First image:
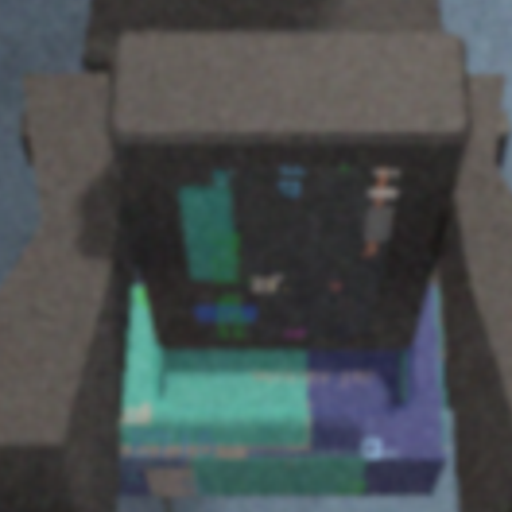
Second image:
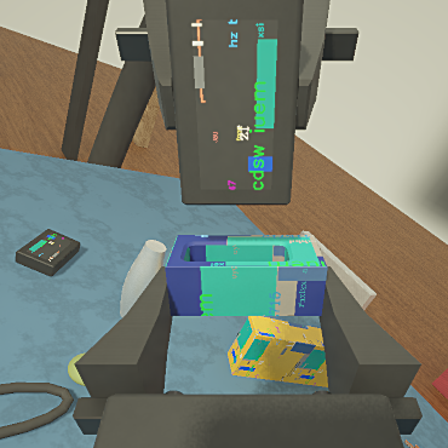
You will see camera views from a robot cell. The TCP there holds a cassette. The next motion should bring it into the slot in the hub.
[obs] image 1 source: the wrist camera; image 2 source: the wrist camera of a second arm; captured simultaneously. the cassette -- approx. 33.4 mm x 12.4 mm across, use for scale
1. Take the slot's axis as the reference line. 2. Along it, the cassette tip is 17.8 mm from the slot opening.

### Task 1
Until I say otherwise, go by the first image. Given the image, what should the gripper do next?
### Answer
It's lined up and straight, so push it straight in.
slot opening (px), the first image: [283, 359]
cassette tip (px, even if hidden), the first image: [284, 308]
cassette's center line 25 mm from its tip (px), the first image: [286, 217]
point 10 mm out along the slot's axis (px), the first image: [284, 331]
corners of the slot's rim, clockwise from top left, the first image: [161, 312], [405, 313], [409, 407], [157, 406]
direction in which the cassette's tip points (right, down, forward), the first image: [0.01, 0.45, 0.89]
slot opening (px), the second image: [236, 251]
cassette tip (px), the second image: [236, 199]
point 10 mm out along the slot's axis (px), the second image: [236, 223]
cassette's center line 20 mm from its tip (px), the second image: [235, 132]
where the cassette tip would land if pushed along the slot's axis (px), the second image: [236, 251]
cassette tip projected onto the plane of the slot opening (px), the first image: [283, 359]
